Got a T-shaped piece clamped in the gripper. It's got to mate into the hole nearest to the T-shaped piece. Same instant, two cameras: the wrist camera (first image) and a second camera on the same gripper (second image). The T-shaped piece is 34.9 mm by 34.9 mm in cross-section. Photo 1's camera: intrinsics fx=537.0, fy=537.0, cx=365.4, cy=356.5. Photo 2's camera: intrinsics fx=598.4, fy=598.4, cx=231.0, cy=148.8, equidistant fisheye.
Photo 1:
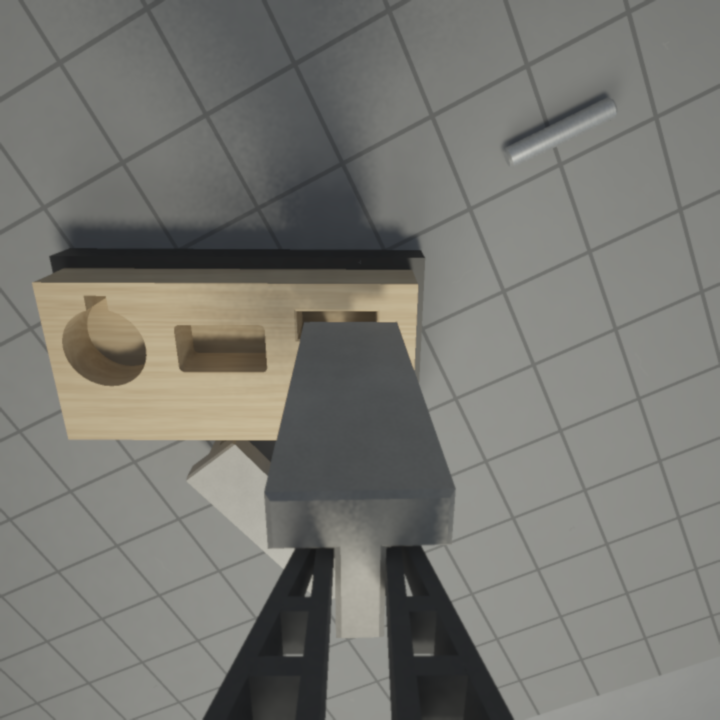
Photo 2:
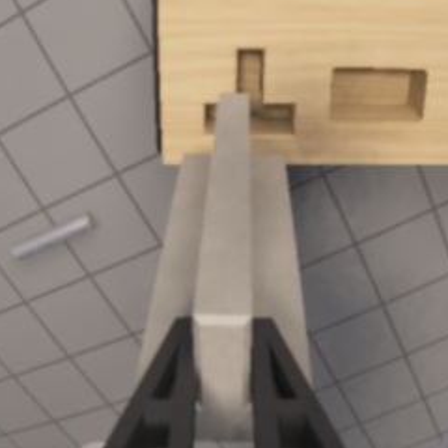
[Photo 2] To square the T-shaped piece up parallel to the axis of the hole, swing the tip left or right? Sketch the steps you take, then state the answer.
Tip at (233, 139)
50 mm back along its center line: (230, 214)
If it were straight, that would be at (236, 207)
The difference has a component of 6.6 px left
At about 3.72 px/mm, that's 6.6 / 3.72 = 1.8 mm
Its back end leans asin(1.8 / 50) = 2° that way, so its tip points right
So: Left
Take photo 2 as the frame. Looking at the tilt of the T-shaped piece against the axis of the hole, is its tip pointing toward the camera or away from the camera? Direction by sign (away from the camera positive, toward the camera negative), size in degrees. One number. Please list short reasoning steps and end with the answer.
If it were straight, the T-shaped piece would be seen about 21° from end-on
It's seen about 24° from end-on
Its back end leans 24 - 21 = 3° away from the camera, so its tip points toward the camera
So: -3
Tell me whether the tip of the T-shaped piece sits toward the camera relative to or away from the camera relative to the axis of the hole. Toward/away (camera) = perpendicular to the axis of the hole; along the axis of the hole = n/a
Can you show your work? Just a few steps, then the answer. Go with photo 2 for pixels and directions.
Photo 2: tip at (233, 139), hole at (249, 93)
Photo 1: tip at (351, 364), hole at (337, 349)
Let g be the gap along the axis, d the offset away from photo 2's camera, and s the offset to the right in photo 2
s ≈ -7.3 mm
In photo 2 it looks 14.9 mm out along the axis: 0.29 g + 0.95 d + 0.05 s = 14.9
In photo 1 it looks 5.2 mm out along the axis: 0.37 g - 0.91 d + 0.19 s = 5.2
Solving: g = 32.7 mm, d = 6.1 mm
So: Away
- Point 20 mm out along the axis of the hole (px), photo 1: (335, 367)
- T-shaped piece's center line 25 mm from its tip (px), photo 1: (352, 389)
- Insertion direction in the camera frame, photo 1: [-0.01, -0.38, 0.93]
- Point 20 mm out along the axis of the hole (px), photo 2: (252, 110)
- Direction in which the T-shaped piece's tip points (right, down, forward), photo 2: [0.02, -0.42, 0.91]
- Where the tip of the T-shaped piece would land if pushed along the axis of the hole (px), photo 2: (232, 109)
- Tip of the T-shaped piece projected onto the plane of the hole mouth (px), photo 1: (352, 335)
